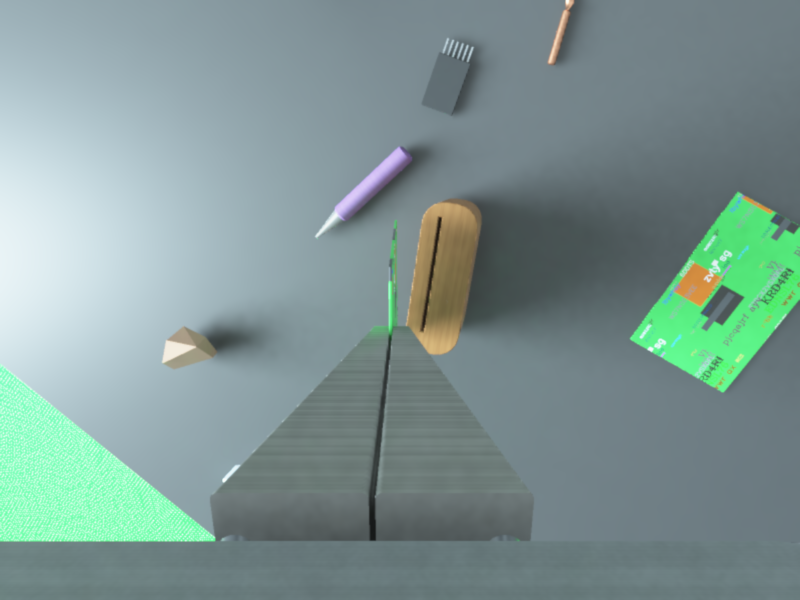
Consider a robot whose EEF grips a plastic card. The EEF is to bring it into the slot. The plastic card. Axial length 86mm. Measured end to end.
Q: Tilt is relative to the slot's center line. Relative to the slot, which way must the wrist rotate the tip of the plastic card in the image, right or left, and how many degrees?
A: Right, 10 degrees
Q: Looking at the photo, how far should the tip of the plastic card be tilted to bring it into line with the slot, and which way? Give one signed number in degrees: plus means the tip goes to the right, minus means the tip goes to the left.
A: 10°
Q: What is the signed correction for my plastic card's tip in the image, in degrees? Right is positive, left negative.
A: 10°
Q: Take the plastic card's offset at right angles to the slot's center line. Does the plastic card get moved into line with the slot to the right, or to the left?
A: right
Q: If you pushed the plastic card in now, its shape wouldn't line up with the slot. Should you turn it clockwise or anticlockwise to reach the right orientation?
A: Turn it clockwise.
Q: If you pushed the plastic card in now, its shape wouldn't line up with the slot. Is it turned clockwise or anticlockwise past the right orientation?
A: It's turned anticlockwise past it.
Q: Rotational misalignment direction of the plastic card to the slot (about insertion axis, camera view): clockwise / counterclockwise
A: counterclockwise
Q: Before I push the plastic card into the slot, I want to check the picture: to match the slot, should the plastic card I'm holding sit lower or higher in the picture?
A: higher
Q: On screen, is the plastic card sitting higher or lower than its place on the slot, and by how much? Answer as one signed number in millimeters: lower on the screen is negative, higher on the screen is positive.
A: -0.8 mm
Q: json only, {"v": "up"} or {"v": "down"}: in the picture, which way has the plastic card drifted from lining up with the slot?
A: {"v": "down"}
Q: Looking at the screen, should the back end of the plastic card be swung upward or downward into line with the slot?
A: upward
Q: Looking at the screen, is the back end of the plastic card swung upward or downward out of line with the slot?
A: downward
